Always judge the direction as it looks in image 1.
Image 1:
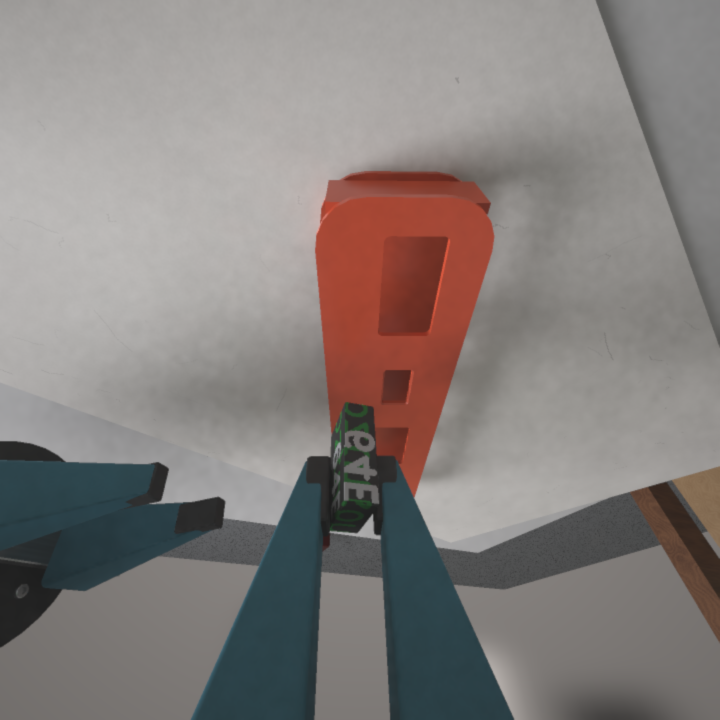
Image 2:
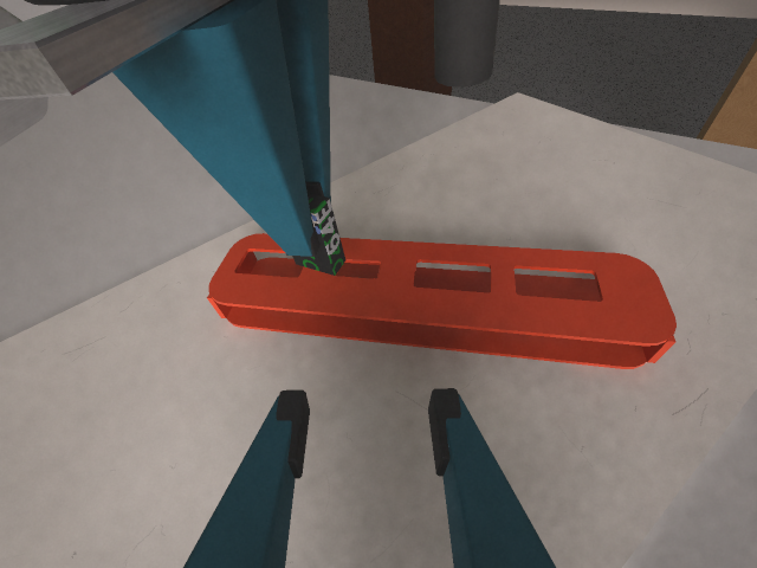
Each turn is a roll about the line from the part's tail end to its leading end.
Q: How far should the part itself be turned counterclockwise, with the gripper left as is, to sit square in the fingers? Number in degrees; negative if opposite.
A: 16
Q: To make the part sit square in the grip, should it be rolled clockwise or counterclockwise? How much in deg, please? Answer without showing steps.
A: 16° counterclockwise
